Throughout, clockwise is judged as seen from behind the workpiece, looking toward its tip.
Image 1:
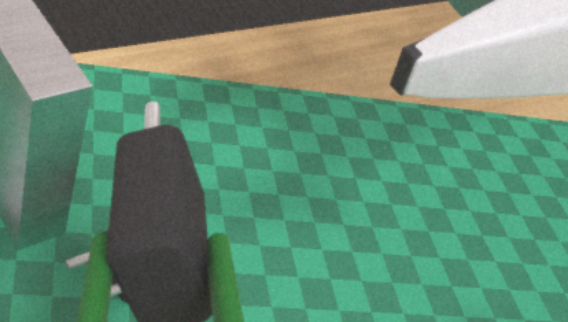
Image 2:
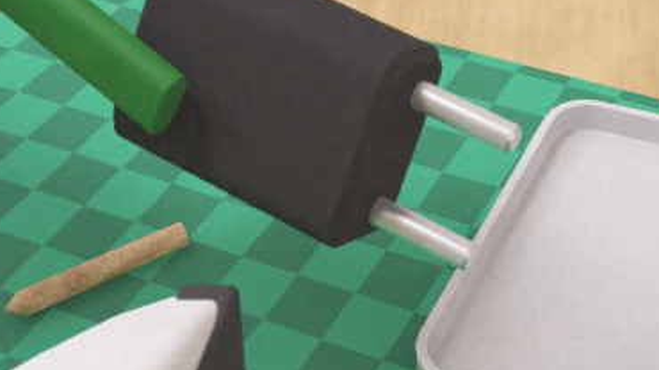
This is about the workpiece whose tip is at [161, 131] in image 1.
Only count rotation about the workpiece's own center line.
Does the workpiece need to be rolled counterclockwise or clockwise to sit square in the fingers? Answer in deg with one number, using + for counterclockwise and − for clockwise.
-17
